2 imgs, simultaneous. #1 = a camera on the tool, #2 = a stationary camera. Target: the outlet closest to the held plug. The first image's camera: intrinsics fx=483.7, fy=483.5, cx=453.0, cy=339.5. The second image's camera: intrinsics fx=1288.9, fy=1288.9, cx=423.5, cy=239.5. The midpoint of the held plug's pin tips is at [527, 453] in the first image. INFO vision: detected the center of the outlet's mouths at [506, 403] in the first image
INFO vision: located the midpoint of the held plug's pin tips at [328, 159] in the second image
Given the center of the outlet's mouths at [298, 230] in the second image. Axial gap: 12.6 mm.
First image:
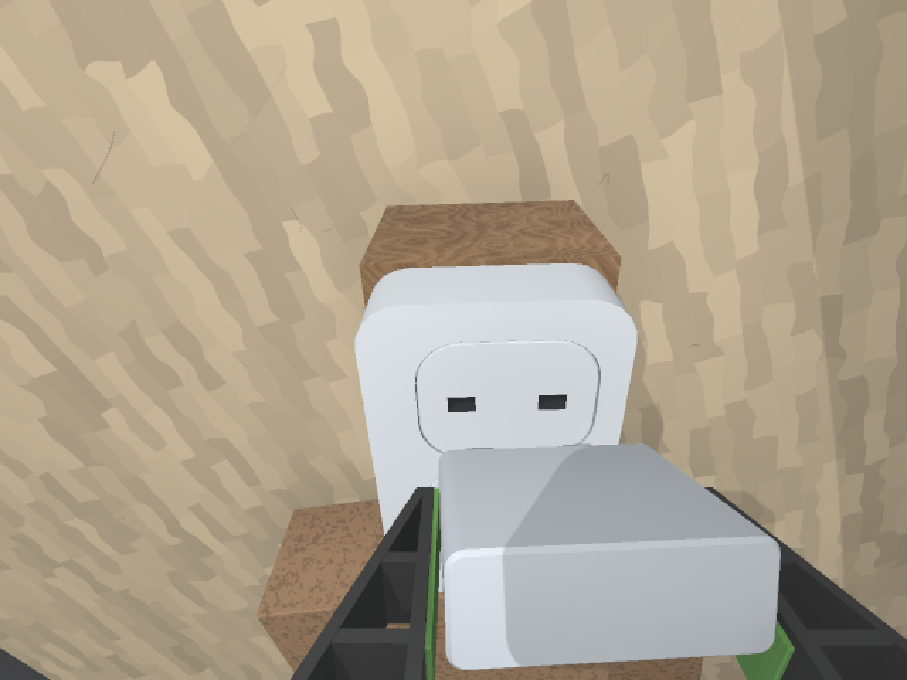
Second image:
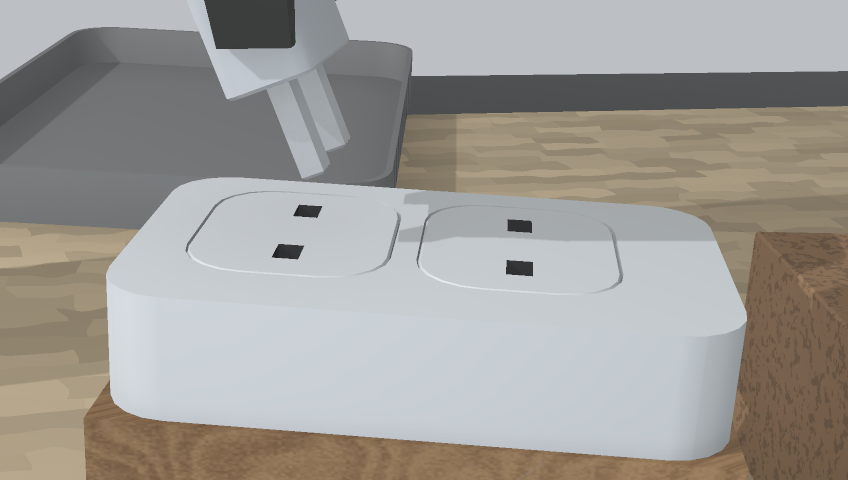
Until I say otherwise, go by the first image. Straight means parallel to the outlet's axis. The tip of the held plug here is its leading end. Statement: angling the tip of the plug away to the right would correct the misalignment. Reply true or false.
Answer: true
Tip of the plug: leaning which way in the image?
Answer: Left
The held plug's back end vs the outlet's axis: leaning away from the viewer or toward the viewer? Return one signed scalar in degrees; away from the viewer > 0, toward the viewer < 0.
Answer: -22.6
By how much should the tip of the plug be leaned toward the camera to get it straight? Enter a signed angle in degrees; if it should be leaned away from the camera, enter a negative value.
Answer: 22.6°
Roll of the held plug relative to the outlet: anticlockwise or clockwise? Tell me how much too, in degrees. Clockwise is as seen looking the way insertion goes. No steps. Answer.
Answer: Clockwise, 1.5 degrees
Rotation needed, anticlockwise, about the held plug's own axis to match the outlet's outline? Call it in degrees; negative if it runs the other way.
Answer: 1.5
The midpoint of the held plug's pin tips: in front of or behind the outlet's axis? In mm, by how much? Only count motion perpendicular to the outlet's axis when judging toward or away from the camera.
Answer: Behind, 5 mm
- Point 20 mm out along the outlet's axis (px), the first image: [515, 463]
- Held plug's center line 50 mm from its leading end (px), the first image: [610, 595]
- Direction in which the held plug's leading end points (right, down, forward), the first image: [-0.05, -0.12, 0.99]
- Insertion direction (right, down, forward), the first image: [0.01, -0.50, 0.86]
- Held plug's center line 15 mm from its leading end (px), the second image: [297, 80]
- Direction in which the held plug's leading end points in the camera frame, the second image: [0.35, 0.91, 0.23]
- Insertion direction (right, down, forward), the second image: [-0.05, 0.94, 0.34]
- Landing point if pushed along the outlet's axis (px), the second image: [326, 225]
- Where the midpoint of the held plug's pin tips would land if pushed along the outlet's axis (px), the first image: [521, 418]
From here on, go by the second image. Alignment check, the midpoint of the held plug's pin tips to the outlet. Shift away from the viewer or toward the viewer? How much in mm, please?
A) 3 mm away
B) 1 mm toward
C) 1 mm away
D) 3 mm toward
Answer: D
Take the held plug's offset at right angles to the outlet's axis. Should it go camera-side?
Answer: Yes.
